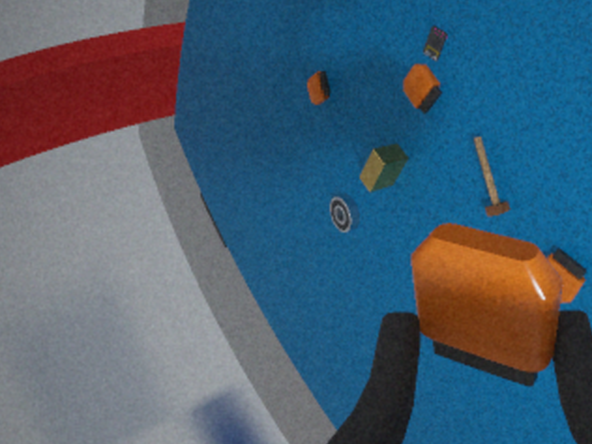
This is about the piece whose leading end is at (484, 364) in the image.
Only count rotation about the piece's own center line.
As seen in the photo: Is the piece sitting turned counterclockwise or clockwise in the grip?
clockwise

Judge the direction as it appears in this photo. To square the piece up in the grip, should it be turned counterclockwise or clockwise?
counterclockwise

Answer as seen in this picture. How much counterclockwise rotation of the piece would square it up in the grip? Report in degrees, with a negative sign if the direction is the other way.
26

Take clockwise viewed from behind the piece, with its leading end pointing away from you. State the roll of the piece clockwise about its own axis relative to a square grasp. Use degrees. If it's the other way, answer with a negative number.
26
